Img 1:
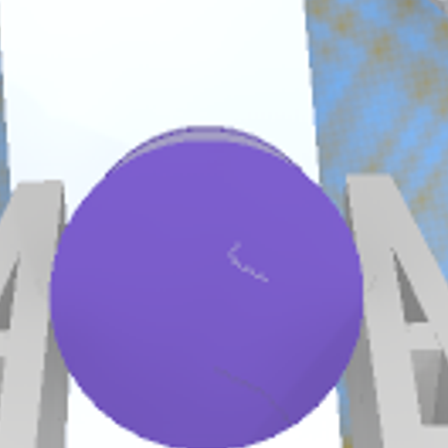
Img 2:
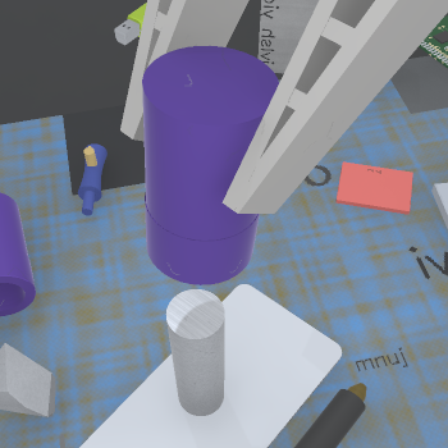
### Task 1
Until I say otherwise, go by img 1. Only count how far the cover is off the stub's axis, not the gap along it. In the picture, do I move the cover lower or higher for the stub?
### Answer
Move it higher in the picture.
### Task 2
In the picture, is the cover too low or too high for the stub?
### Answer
It's too low in the picture.
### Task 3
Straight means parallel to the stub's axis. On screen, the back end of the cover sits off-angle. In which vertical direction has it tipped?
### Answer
Down
